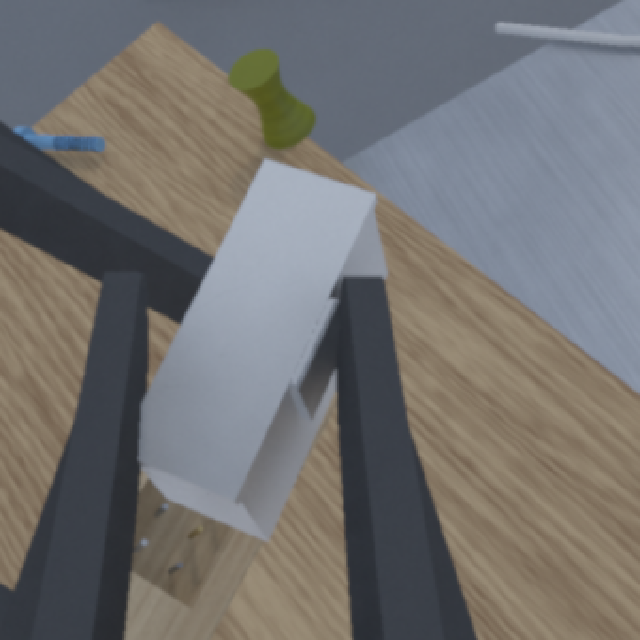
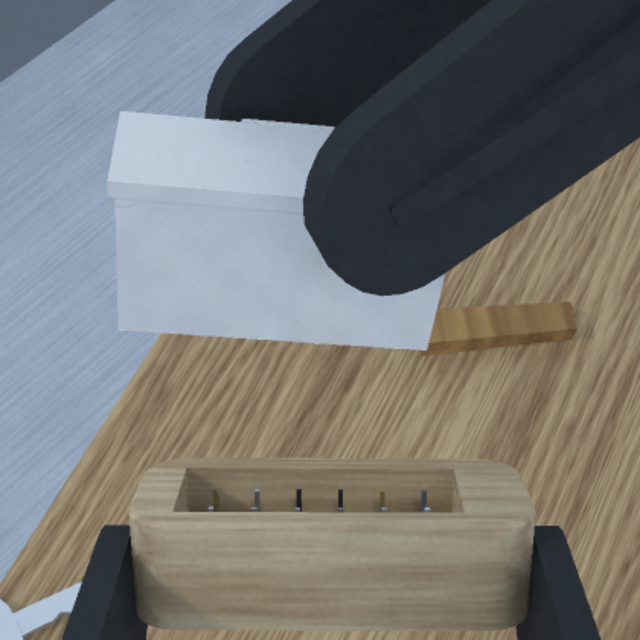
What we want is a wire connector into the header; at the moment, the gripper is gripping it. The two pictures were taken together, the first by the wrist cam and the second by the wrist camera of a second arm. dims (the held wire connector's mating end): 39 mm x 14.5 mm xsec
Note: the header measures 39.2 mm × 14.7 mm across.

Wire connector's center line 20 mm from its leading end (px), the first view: (253, 324)
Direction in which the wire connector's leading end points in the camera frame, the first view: [0.18, 0.48, 0.86]
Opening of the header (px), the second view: (319, 489)
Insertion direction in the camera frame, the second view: [0.00, 0.93, 0.37]
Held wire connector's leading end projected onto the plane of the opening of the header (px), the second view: (277, 490)
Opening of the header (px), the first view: (215, 462)
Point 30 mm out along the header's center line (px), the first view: (267, 415)
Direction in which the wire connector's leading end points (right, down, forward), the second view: [-0.13, 0.69, 0.71]
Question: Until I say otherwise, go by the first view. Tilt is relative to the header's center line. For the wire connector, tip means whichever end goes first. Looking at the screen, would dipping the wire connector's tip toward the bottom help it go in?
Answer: No
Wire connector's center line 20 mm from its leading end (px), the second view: (289, 173)
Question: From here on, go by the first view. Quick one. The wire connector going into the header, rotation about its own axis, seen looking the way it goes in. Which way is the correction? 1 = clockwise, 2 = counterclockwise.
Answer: 1
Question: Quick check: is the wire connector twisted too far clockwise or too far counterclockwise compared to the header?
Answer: counterclockwise
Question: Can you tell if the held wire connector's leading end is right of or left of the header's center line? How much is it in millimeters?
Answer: Right, 3 mm
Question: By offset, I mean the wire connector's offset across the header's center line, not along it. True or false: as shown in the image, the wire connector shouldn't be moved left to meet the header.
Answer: False
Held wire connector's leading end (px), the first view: (280, 383)
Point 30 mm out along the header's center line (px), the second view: (319, 279)
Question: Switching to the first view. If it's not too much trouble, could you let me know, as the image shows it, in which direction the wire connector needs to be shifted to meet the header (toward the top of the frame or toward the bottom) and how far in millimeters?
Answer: Toward the bottom of the frame, 5 mm
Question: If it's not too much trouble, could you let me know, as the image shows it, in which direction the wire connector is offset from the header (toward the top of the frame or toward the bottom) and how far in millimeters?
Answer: Toward the top of the frame, 5 mm
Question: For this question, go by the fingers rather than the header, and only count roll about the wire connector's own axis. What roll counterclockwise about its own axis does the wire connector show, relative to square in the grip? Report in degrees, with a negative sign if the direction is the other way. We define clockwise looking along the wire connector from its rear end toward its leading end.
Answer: -24.5
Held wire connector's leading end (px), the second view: (274, 305)
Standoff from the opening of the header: 27 mm
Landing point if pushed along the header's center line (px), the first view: (233, 428)
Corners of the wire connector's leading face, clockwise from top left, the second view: (128, 260), (415, 282), (426, 352), (118, 331)
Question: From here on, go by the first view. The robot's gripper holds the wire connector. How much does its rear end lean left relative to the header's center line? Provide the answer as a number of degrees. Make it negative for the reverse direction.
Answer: 24.3
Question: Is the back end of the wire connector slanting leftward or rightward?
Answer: It slants leftward.
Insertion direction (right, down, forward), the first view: [-0.24, 0.39, 0.89]
